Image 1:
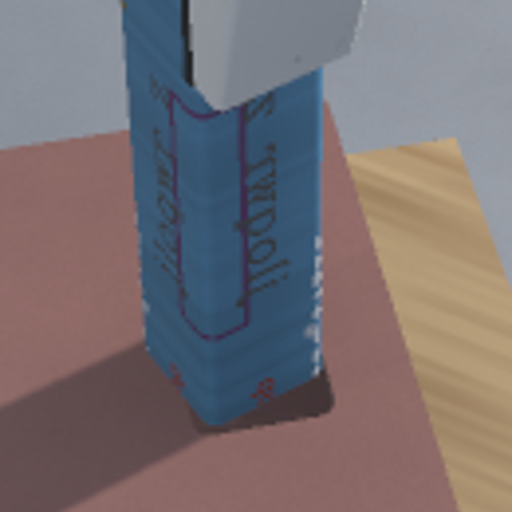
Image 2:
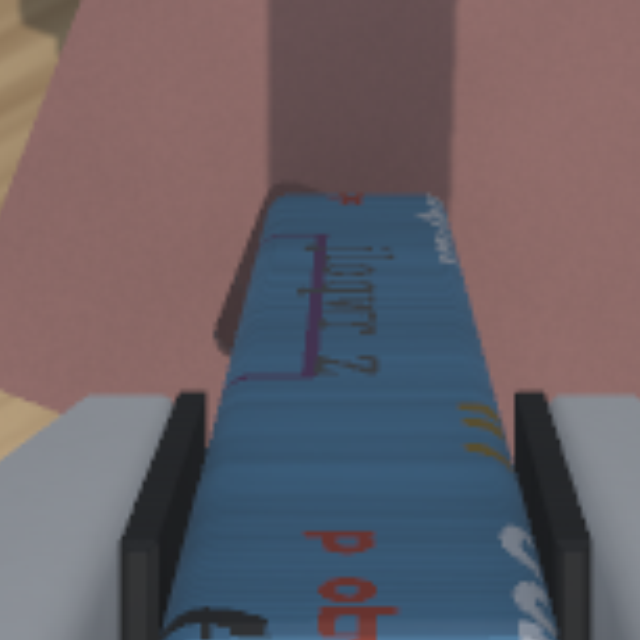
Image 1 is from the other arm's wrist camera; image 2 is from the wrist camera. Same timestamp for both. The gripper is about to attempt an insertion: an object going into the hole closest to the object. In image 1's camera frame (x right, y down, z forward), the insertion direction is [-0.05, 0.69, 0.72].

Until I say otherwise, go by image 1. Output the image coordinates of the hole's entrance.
[252, 369]
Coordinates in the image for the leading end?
[232, 358]
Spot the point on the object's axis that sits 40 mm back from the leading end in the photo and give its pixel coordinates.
[225, 128]
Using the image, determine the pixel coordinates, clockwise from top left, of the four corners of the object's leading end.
[144, 345], [252, 291], [321, 371], [212, 428]
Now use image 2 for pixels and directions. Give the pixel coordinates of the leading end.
[356, 282]
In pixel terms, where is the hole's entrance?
[327, 295]
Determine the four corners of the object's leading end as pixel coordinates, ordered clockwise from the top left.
[272, 198], [441, 198], [441, 366], [272, 367]
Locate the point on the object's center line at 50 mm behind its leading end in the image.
[358, 498]
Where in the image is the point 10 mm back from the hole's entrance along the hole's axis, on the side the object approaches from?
[324, 325]
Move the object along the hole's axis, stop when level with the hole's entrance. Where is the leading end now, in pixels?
[356, 282]
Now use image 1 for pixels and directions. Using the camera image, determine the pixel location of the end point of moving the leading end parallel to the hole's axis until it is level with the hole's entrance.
[232, 359]
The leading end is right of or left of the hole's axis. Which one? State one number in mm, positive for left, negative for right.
+2.4
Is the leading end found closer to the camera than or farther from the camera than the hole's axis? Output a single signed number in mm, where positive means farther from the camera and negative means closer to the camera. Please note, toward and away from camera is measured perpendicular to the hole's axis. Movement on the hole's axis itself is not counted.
+1.7
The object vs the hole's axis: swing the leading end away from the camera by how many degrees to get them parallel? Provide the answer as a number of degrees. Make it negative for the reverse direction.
+1
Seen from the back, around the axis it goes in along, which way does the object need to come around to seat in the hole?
Clockwise
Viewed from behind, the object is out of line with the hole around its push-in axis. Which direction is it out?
Counterclockwise
